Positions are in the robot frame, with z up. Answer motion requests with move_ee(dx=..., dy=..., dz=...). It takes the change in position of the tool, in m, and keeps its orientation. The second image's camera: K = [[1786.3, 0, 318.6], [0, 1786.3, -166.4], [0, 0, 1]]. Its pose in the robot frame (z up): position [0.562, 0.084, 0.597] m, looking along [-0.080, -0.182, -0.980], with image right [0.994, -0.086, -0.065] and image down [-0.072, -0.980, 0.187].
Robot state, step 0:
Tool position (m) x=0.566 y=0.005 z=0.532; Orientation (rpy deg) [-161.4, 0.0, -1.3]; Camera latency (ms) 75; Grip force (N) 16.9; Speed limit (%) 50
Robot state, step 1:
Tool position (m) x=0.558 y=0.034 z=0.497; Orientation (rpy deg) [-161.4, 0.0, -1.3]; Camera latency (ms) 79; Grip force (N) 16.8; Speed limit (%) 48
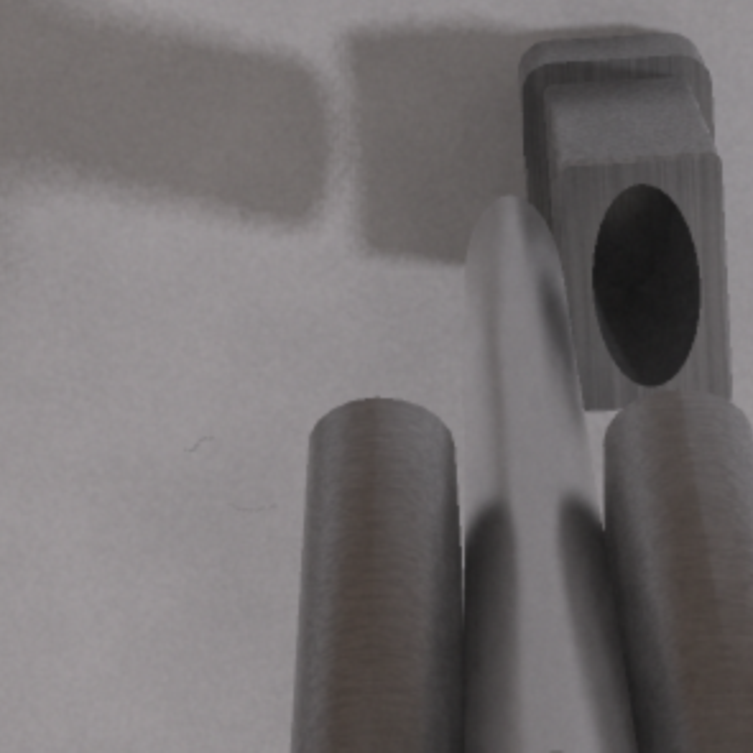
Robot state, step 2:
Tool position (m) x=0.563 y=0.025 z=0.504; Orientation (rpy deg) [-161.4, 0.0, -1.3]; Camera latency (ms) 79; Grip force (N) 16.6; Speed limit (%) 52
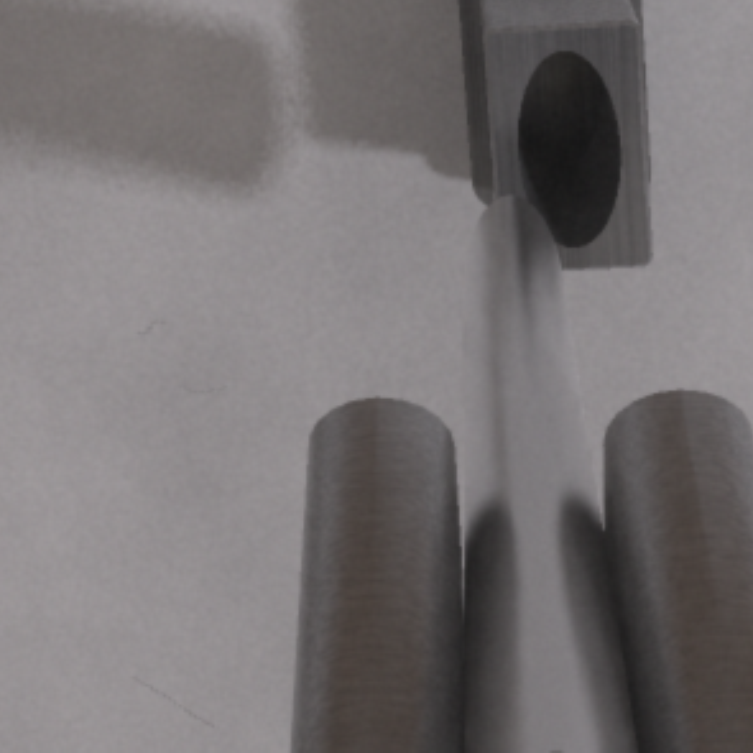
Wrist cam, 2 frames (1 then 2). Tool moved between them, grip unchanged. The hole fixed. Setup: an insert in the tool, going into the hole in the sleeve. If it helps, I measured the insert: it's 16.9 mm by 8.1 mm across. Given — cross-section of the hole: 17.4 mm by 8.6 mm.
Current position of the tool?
x=0.563 y=0.025 z=0.504
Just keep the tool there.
move_ee(dx=0.000, dy=0.000, dz=0.000)
